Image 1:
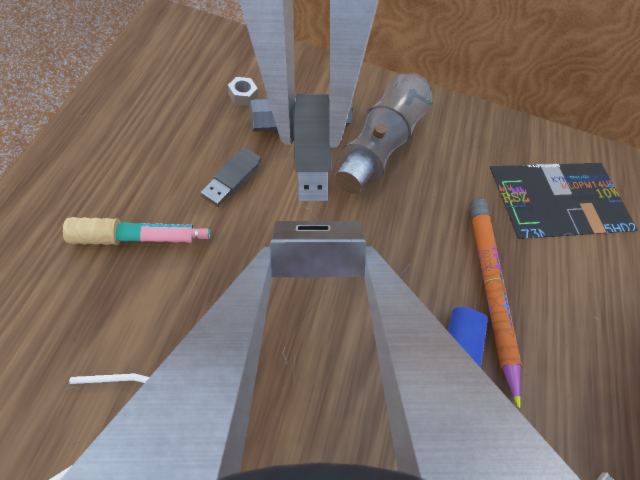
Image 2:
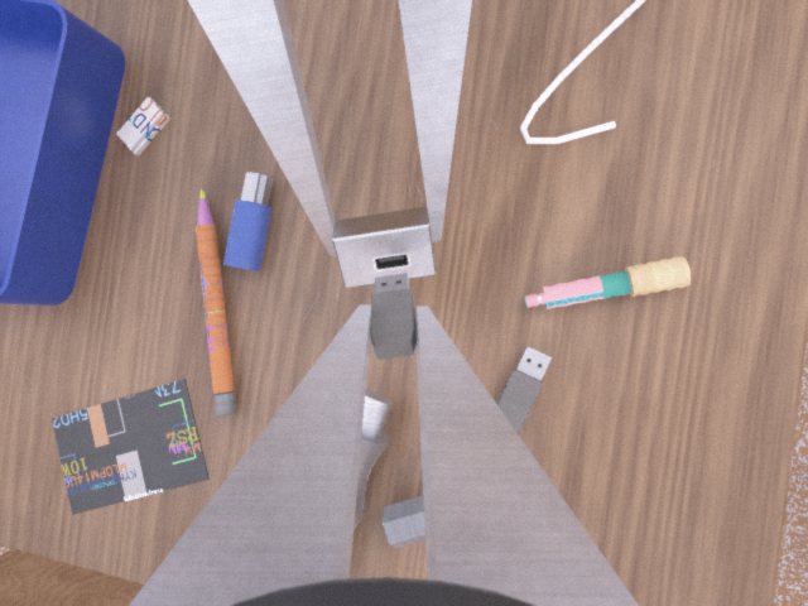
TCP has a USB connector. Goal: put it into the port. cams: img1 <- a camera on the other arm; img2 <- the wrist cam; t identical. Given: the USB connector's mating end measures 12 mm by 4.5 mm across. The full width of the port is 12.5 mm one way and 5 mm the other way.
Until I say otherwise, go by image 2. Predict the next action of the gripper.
It's lined up and straight, so guide it straight in.
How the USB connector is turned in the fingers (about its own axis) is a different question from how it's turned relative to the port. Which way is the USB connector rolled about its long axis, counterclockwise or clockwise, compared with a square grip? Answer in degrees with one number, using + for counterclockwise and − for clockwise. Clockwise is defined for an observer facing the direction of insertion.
10.2
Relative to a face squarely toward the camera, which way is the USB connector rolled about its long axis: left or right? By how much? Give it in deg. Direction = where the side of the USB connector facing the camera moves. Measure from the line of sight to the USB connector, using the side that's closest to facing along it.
left, 8.2°
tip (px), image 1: (313, 199)
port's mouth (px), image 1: (313, 227)
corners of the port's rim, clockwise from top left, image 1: (298, 225), (328, 225), (328, 230), (297, 230)
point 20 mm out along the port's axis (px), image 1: (312, 180)
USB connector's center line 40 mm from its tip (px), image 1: (312, 94)
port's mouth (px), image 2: (391, 262)
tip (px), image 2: (392, 279)
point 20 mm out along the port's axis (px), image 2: (392, 291)
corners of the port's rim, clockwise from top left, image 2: (374, 258), (406, 254), (408, 265), (377, 269)
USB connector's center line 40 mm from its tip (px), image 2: (393, 350)
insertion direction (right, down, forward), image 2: [-0.03, -0.58, 0.81]
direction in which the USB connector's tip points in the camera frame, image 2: [-0.03, -0.58, 0.81]
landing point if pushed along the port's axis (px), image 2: (391, 262)
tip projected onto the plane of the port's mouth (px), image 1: (313, 227)
